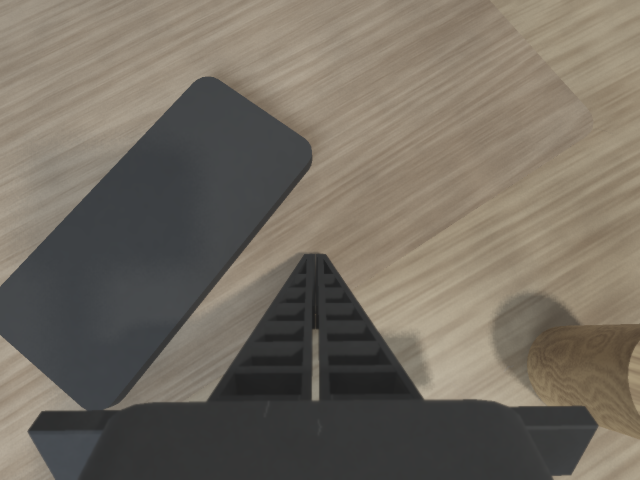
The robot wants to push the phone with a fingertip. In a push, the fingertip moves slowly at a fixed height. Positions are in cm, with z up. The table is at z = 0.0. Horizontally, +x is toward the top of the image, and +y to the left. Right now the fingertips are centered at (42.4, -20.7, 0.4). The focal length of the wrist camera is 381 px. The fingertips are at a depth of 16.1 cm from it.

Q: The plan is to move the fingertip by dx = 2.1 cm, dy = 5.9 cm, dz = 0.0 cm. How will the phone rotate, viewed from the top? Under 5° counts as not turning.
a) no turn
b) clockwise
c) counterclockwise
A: c

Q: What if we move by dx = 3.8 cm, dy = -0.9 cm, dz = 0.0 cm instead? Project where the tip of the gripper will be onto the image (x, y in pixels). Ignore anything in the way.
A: (334, 180)
